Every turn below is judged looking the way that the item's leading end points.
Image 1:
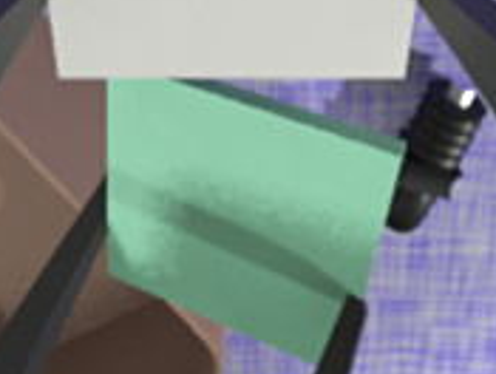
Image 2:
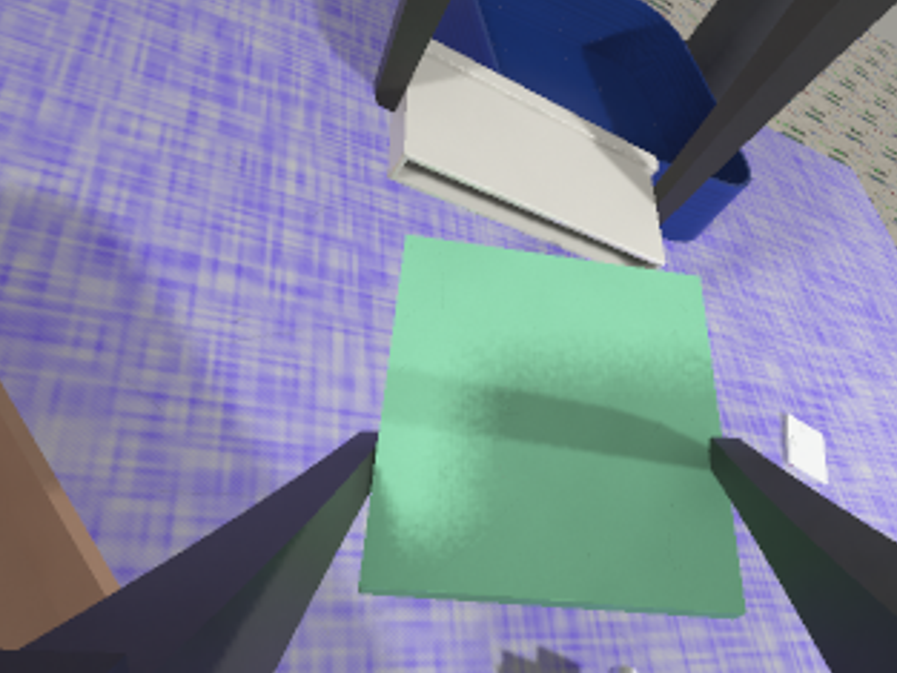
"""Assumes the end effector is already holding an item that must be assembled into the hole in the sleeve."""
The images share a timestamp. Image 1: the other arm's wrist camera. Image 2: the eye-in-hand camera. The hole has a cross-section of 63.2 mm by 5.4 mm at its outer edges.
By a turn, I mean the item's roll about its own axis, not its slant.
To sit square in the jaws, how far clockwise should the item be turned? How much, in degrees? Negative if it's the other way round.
-11

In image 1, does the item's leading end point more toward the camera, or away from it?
toward

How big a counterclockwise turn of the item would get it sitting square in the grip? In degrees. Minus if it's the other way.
+11
